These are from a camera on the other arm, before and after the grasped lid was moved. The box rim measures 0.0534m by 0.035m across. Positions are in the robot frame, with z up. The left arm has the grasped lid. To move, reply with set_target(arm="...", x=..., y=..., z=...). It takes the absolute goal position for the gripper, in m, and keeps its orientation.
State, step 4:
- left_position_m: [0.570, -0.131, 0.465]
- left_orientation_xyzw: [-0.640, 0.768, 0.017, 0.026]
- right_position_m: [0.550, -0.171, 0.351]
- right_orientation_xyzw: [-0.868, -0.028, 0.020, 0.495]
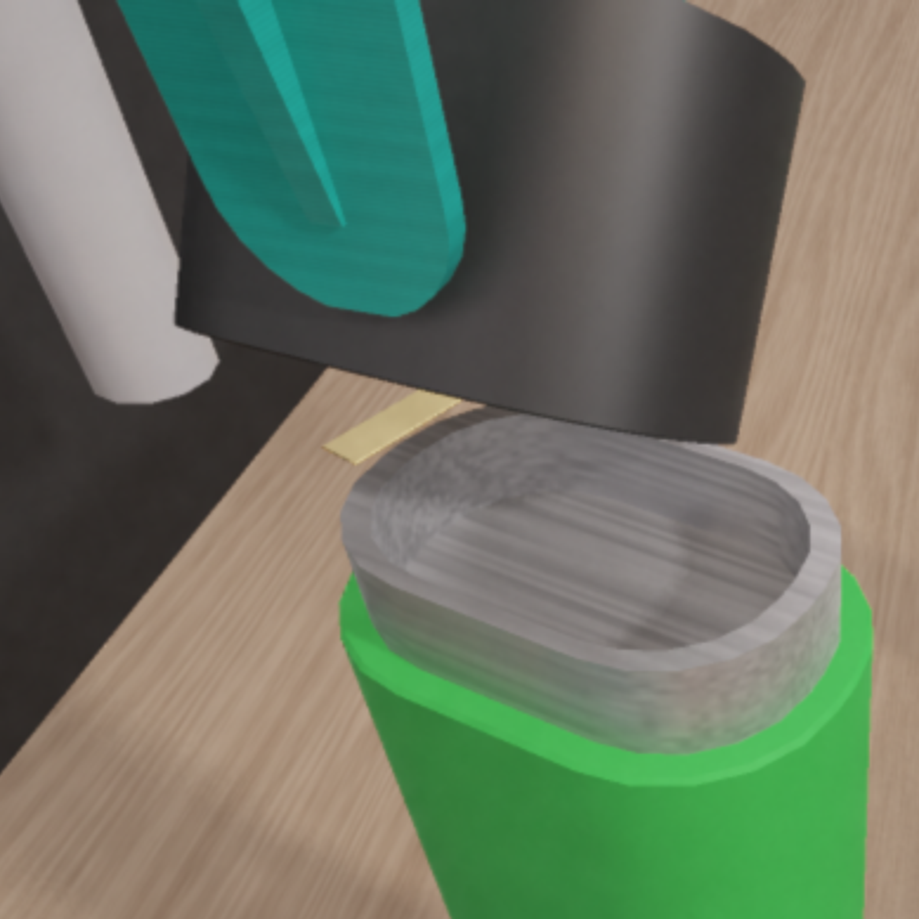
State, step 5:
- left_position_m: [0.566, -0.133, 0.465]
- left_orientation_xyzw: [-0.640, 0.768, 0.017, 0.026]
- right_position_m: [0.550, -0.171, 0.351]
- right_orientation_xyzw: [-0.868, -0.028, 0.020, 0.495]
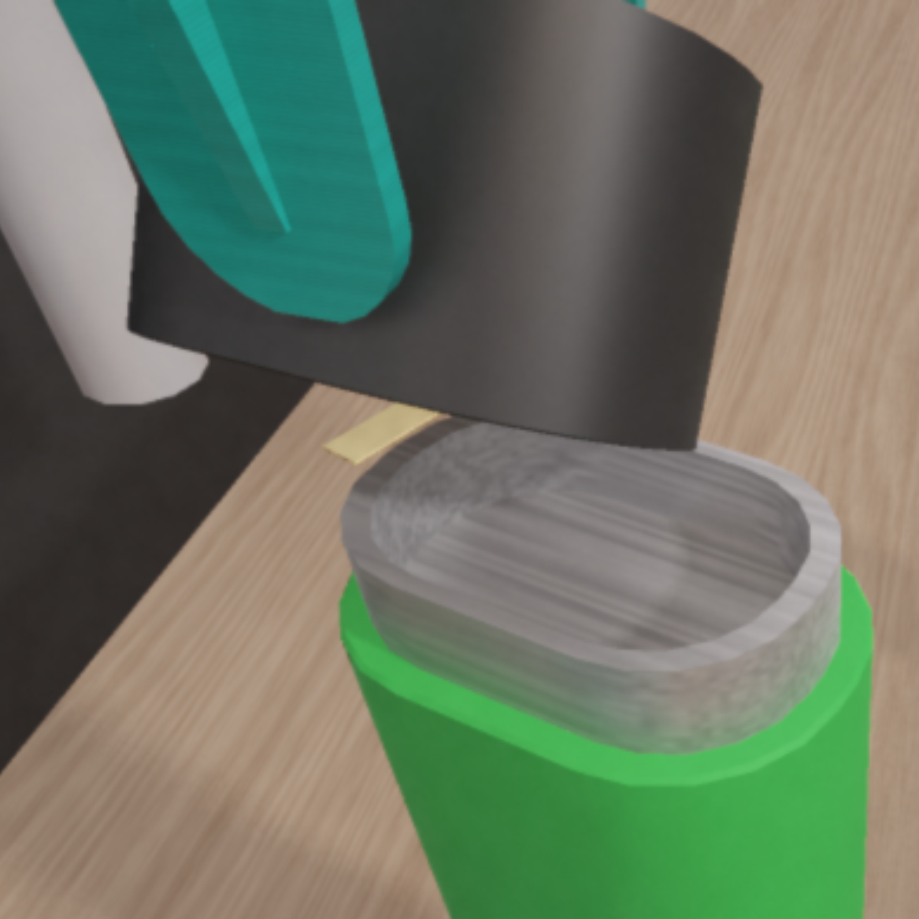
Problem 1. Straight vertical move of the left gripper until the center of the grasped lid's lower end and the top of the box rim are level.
set_target(arm="left", x=0.566, y=-0.133, z=0.454)
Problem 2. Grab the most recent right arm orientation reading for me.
[-0.868, -0.028, 0.020, 0.495]
